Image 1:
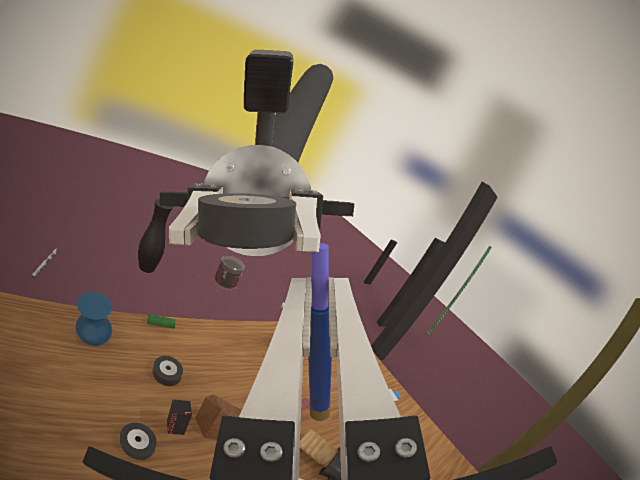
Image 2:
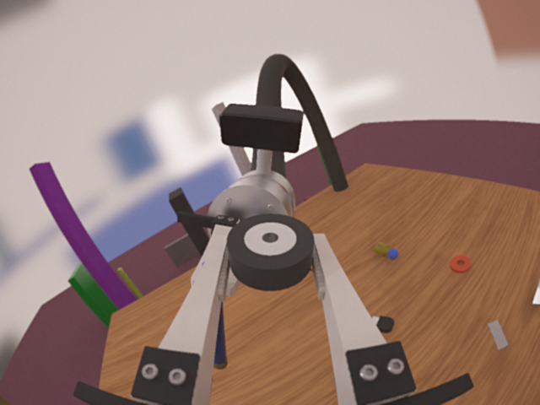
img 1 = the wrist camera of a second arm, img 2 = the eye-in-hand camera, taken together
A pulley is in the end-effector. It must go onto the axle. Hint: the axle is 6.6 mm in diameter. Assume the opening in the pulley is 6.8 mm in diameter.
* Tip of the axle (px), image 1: (320, 246)
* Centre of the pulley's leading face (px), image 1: (245, 234)
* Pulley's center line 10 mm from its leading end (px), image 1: (246, 207)
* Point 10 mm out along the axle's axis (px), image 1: (320, 220)
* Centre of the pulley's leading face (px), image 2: (270, 260)
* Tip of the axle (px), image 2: (209, 264)
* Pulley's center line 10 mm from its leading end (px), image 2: (270, 243)
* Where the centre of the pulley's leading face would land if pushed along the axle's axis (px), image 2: (269, 270)
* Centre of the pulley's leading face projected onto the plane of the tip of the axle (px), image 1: (247, 249)
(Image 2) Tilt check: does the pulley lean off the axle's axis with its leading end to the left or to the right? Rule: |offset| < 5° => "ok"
Right
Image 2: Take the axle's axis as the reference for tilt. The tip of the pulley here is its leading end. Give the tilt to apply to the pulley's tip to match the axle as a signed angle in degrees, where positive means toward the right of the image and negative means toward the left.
-6.7°
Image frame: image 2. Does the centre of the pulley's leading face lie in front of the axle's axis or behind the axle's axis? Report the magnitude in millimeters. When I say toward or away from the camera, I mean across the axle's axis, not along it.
In front, 2.6 mm
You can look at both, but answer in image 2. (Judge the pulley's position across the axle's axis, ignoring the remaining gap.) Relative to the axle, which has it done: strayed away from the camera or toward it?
toward
